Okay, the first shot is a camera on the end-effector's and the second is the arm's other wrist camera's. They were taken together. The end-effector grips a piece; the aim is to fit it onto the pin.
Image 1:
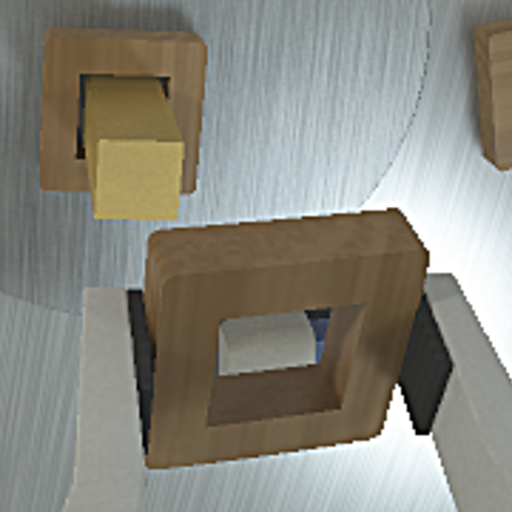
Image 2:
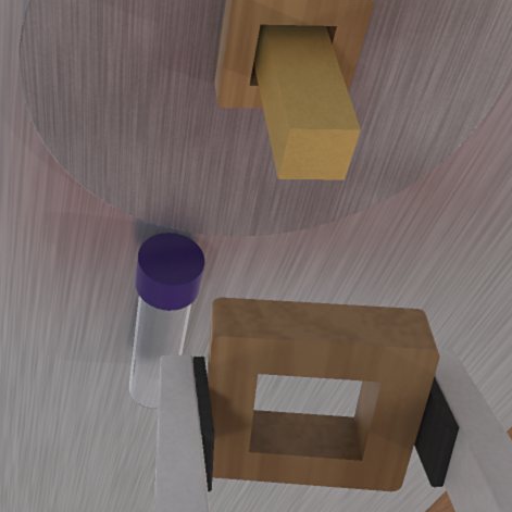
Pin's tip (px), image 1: (138, 181)
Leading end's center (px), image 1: (264, 320)
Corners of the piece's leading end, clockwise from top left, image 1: (147, 228), (405, 204), (359, 393), (131, 422)
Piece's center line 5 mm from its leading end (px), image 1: (276, 348)
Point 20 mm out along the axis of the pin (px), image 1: (152, 233)
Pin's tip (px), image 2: (318, 155)
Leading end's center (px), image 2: (306, 376)
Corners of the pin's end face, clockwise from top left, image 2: (290, 128), (360, 129), (344, 179), (278, 179)
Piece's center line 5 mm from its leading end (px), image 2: (309, 401)
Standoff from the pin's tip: 47.5 mm
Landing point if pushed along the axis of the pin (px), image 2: (263, 159)
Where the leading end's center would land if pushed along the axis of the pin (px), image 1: (204, 174)
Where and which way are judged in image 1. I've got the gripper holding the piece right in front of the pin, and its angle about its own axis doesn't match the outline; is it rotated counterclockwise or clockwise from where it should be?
It's rotated 3° counterclockwise from where it should be.
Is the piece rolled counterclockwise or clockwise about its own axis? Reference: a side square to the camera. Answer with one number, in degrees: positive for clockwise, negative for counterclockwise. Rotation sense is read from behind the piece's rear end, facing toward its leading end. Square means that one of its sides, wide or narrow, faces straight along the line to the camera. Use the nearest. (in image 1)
24
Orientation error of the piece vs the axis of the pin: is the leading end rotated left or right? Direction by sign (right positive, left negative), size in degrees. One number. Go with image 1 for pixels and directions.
-2
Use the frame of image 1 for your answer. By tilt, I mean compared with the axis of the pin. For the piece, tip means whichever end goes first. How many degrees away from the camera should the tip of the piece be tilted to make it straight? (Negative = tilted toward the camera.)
14°
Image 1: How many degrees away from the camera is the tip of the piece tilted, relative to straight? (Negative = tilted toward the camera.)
-14°
